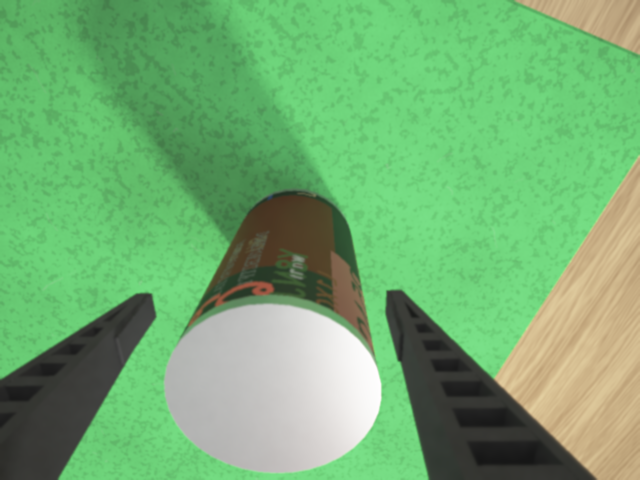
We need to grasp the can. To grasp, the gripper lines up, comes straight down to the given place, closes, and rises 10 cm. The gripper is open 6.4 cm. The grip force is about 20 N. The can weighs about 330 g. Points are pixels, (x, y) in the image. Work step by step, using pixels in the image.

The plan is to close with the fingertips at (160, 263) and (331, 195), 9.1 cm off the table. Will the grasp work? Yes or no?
Way in: clear.
Between the pads: nothing. They close 0.7 cm to the side of it.
Answer: No
